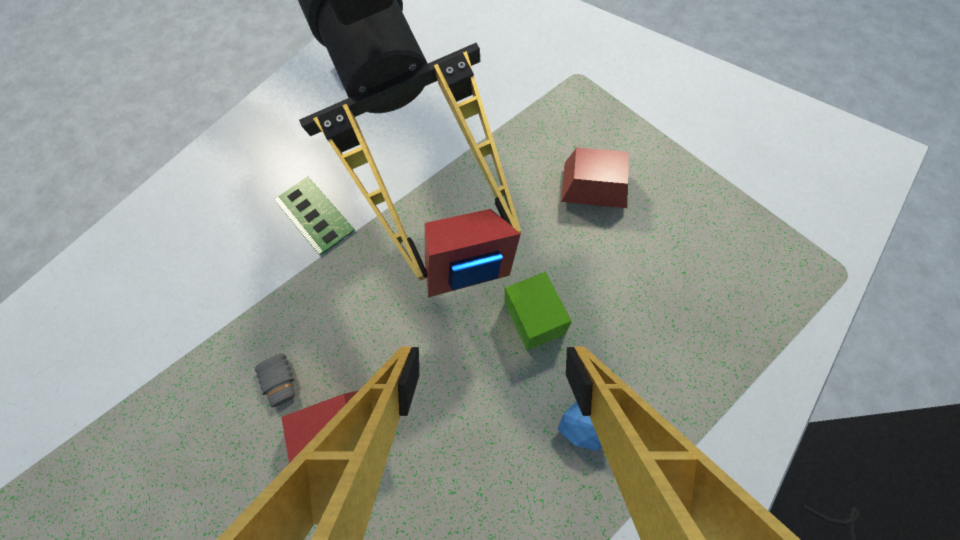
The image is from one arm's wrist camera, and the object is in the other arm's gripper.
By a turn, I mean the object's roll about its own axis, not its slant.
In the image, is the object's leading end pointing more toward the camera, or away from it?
toward
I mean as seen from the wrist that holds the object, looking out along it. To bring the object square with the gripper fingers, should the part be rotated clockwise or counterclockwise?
clockwise
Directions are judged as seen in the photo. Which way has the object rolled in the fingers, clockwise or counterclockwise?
clockwise
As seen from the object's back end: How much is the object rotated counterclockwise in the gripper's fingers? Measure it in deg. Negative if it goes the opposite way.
18
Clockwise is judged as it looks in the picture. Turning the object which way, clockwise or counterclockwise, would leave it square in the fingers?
counterclockwise
